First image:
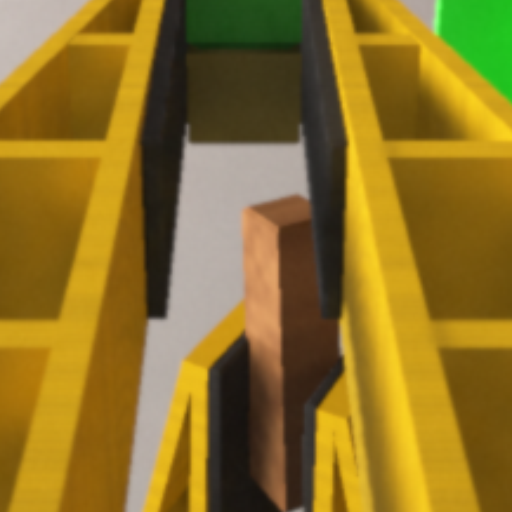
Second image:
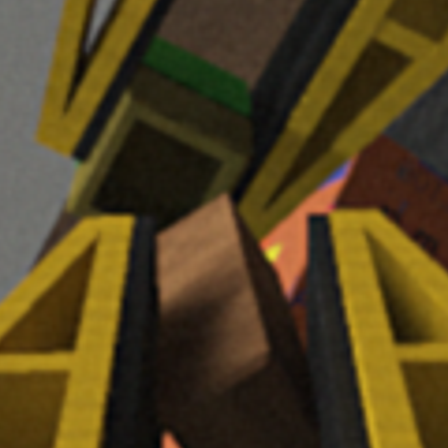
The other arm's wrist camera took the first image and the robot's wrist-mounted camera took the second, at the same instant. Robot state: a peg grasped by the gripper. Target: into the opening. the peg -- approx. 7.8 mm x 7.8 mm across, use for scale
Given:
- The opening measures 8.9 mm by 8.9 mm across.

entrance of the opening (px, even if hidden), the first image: [244, 123]
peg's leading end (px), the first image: [288, 209]
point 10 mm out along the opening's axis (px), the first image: [244, 206]
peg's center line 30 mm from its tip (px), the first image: [295, 458]
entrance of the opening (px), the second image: [158, 184]
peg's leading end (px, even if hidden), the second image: [210, 256]
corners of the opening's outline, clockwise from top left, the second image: [135, 117], [229, 163], [181, 250], [88, 205]
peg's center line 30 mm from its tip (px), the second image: [243, 413]
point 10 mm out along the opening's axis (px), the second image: [154, 227]
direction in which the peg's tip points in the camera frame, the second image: [-0.09, -0.25, 0.96]
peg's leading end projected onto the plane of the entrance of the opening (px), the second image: [211, 210]
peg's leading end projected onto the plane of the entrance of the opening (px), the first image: [289, 123]
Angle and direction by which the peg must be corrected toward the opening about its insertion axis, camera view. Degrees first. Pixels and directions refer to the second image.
29.8° counterclockwise
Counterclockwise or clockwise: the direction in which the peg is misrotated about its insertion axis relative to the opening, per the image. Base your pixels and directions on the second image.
clockwise
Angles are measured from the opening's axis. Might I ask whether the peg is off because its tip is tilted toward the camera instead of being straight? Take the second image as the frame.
No
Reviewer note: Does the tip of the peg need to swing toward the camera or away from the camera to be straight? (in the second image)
The tip needs to swing 3.9° toward the camera.
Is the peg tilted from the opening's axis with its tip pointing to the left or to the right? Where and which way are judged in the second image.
left
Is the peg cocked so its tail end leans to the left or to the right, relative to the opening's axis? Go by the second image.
right
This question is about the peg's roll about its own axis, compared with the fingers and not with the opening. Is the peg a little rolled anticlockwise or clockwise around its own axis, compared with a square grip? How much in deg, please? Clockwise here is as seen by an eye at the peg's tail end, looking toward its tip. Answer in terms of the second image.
anticlockwise, 31.1°
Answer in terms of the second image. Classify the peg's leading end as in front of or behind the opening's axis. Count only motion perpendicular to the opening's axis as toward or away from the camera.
behind
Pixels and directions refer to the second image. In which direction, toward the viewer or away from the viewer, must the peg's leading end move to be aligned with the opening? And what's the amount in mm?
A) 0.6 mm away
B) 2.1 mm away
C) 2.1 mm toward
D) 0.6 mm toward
C
